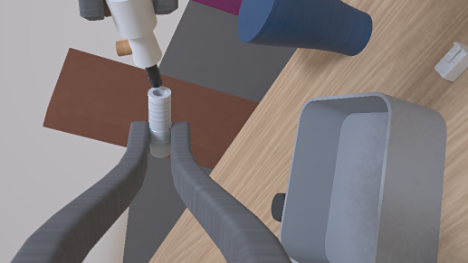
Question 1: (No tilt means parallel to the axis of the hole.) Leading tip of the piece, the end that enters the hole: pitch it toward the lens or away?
Toward the lens
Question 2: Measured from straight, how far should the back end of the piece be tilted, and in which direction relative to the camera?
14°, away from the camera
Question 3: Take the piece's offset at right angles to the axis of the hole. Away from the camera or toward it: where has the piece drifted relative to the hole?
Away from it
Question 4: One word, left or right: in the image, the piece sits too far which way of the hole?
left
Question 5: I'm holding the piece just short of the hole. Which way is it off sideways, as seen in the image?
Left.
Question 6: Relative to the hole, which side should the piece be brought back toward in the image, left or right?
Right
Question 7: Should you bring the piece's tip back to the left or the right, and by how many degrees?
The left, 12°
